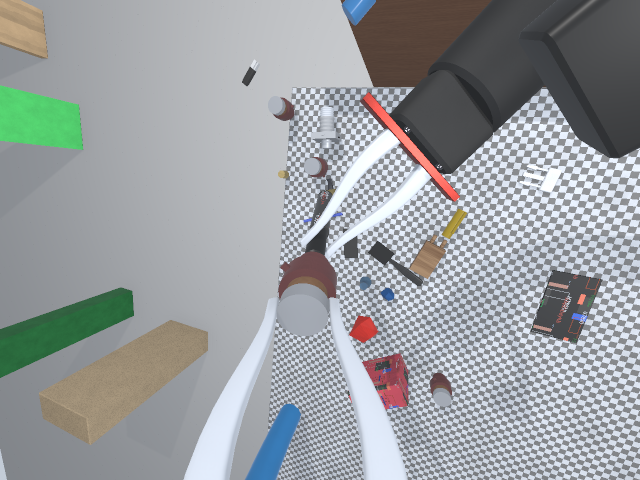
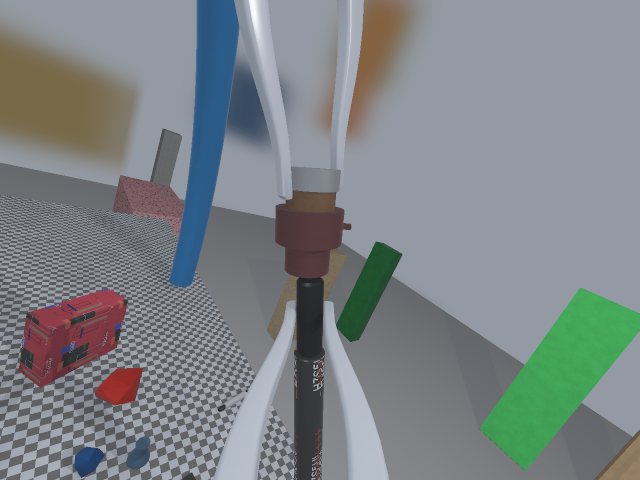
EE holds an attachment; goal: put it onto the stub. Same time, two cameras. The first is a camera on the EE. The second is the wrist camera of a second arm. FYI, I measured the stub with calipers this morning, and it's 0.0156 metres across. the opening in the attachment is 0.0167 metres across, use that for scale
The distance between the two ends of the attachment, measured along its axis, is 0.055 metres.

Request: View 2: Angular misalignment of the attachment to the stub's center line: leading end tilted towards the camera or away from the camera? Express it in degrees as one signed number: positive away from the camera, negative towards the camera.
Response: +2

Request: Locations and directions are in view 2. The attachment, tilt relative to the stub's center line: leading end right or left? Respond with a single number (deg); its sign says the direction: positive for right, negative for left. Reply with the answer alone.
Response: -3

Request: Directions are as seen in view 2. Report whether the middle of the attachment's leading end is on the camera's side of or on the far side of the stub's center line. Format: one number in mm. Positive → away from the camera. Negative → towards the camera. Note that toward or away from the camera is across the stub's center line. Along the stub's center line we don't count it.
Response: +2.3

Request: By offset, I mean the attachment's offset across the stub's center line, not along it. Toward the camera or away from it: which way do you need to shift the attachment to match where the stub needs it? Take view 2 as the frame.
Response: Toward

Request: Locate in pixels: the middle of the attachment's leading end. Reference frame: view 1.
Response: (313,266)

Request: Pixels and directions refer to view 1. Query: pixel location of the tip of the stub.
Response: (313,259)

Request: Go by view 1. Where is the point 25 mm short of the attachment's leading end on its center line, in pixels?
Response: (308,285)

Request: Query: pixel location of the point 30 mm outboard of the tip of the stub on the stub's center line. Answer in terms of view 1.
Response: (309,283)

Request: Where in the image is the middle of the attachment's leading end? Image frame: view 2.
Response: (306,269)

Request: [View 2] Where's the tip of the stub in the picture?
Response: (310,278)

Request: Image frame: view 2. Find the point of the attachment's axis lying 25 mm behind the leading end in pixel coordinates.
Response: (309,226)

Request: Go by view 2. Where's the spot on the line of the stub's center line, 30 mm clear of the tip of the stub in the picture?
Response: (310,225)

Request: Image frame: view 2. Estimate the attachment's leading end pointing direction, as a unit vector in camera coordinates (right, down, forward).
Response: [-0.07, 0.96, 0.27]

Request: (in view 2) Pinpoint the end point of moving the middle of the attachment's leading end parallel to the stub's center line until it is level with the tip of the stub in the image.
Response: (306,277)

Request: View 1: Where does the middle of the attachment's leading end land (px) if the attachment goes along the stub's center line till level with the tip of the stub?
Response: (313,263)

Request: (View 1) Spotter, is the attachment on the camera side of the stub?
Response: No

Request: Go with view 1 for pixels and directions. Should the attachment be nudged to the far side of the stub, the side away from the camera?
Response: No
